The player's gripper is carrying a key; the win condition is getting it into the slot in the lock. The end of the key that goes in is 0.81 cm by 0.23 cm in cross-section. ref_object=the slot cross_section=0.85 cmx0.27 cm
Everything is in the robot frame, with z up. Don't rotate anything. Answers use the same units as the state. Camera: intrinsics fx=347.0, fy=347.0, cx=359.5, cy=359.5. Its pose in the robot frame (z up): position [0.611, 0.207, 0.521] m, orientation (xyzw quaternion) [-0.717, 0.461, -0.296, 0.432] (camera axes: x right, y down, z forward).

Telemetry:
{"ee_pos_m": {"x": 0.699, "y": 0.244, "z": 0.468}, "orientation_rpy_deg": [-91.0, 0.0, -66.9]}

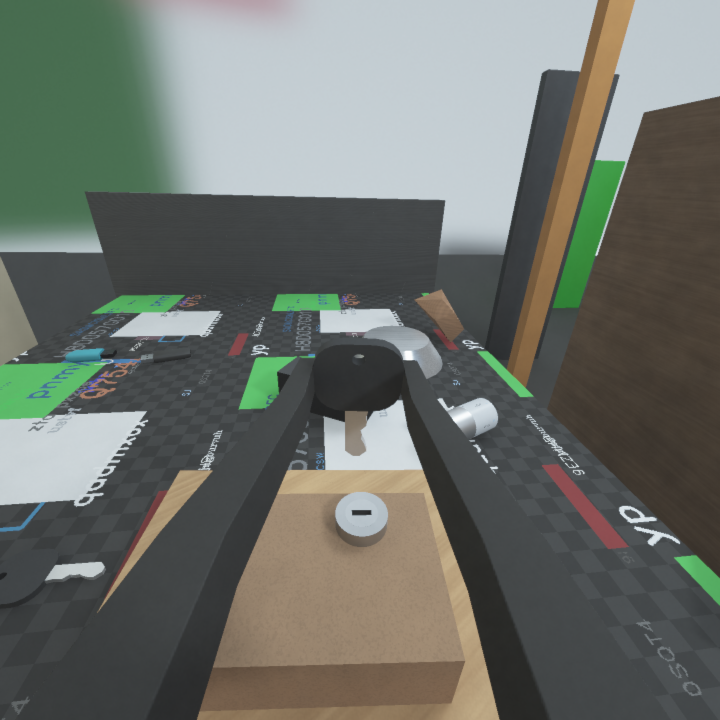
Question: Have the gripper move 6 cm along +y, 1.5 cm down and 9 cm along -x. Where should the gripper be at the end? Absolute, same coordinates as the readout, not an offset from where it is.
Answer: {"x": 0.609, "y": 0.304, "z": 0.453}
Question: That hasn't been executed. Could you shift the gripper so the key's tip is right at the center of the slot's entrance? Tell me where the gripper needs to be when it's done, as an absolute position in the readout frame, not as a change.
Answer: {"x": 0.703, "y": 0.243, "z": 0.432}
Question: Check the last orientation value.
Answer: [-91.0, 0.0, -66.9]
